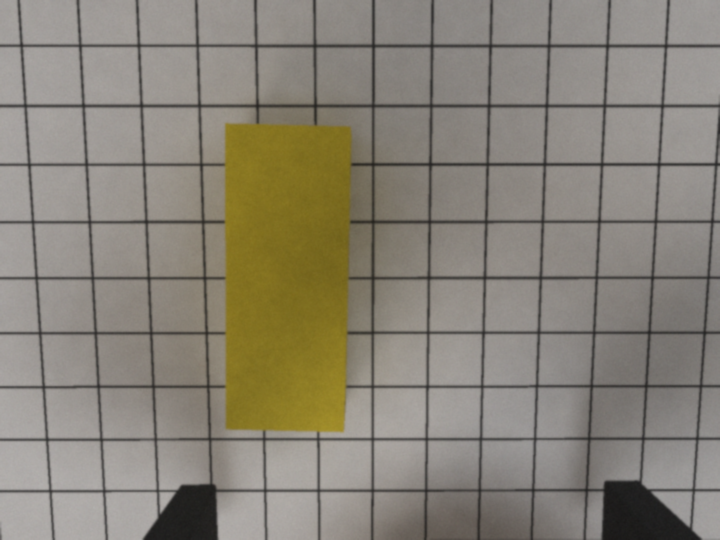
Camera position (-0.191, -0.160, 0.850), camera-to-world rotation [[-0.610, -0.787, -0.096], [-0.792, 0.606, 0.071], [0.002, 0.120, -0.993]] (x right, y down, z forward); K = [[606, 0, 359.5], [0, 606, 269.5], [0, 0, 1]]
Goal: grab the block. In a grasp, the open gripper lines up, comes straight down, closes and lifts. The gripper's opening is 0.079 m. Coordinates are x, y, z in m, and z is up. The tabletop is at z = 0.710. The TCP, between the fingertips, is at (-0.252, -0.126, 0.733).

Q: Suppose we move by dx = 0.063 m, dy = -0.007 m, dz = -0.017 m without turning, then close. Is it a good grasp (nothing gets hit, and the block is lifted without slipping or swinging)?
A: Yes.
